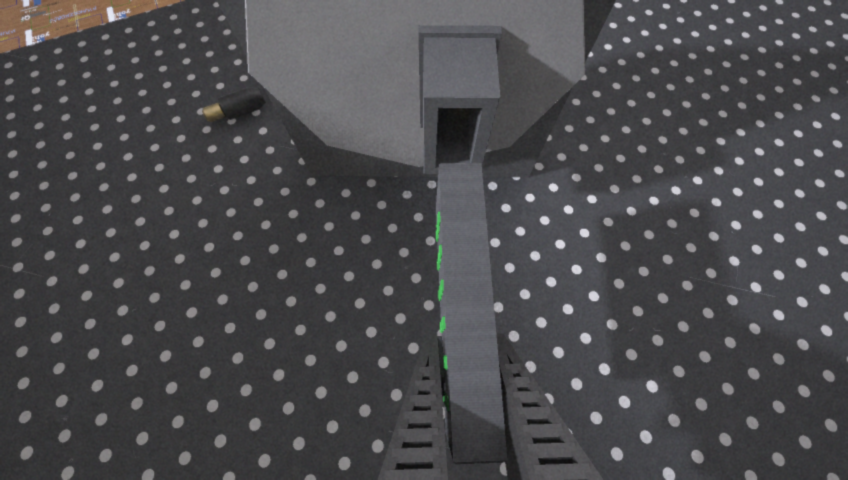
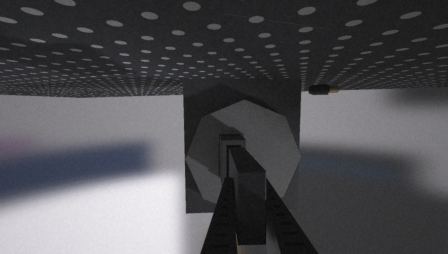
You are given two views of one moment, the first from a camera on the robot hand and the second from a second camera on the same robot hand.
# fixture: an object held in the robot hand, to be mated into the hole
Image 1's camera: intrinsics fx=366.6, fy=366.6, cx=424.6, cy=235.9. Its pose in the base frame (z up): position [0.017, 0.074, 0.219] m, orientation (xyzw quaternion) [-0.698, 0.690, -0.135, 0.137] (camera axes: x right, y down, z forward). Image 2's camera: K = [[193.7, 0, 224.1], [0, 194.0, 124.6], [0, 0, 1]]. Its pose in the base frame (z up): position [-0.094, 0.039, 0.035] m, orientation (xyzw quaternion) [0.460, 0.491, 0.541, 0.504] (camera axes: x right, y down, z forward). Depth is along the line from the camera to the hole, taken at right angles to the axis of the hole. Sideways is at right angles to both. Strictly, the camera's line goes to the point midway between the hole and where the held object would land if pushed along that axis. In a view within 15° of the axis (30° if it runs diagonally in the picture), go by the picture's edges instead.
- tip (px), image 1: (455,186)
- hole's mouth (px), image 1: (456,141)
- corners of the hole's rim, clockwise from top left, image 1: (437,107), (482,108), (470,168), (435,168)
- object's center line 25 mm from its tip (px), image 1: (459,247)
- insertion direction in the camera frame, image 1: [0.01, -0.93, 0.38]
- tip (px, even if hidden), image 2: (236,166)
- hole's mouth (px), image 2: (233,162)
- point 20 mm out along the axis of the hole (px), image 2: (236,168)
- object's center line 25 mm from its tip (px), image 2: (239,173)
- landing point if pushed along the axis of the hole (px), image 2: (234,161)
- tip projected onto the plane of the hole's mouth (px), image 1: (454,144)
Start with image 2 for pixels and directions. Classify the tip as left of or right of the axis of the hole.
right
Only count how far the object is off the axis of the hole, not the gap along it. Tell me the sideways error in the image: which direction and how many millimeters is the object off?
Right, 1.1 mm
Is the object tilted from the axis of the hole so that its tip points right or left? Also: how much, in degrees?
1° right
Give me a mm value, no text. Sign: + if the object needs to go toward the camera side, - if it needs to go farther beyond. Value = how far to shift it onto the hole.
-1.7
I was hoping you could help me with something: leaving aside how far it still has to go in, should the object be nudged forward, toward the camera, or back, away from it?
back
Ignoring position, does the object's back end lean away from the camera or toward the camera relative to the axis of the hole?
toward
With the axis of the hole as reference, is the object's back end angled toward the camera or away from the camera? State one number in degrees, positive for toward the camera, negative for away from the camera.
5
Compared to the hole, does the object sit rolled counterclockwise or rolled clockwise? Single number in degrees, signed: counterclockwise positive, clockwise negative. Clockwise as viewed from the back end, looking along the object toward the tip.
0
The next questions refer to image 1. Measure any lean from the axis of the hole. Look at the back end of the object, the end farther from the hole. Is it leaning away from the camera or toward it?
Away
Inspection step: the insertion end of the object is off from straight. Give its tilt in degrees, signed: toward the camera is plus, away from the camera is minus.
5°
